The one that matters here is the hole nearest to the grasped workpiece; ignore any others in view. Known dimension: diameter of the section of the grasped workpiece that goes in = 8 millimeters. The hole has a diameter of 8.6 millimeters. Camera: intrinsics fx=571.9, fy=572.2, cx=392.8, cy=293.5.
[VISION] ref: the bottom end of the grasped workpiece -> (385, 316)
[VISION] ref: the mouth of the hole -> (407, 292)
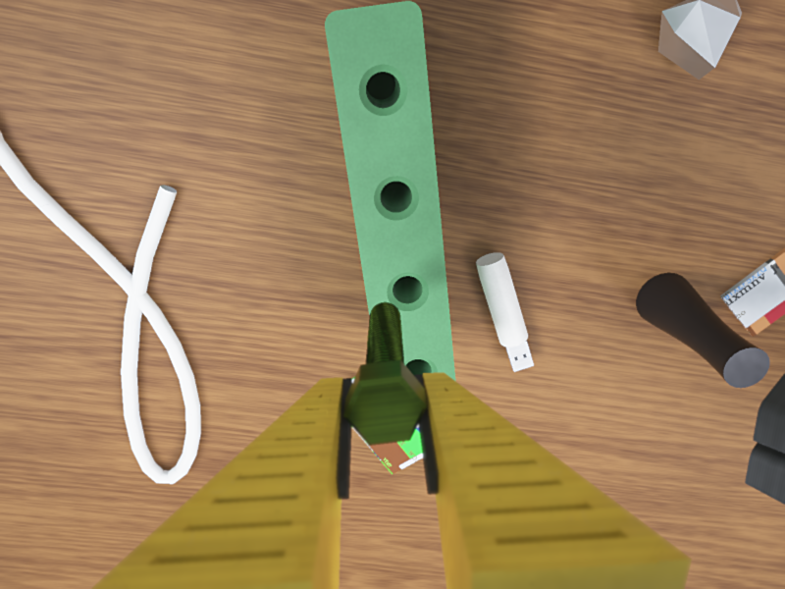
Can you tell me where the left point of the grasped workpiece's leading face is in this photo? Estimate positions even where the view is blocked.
(369, 317)

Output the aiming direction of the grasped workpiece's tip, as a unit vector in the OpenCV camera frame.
[-0.01, -0.30, 0.95]

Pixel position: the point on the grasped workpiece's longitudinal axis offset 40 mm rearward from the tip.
(385, 389)

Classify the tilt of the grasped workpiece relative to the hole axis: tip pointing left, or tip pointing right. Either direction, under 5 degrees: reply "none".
none

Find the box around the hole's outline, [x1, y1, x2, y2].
[392, 278, 423, 306]

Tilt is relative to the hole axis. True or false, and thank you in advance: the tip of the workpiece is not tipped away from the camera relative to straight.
False

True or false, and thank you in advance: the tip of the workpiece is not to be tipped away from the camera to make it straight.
True

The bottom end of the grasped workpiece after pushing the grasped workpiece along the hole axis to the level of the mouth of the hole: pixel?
(383, 286)

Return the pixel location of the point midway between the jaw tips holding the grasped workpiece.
(383, 385)

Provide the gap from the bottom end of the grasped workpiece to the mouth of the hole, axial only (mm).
20 mm

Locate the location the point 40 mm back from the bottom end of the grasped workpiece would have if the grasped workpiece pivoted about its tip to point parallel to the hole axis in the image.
(390, 408)

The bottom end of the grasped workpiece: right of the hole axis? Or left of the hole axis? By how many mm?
left, 7 mm

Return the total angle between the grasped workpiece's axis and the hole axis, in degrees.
5.9 degrees
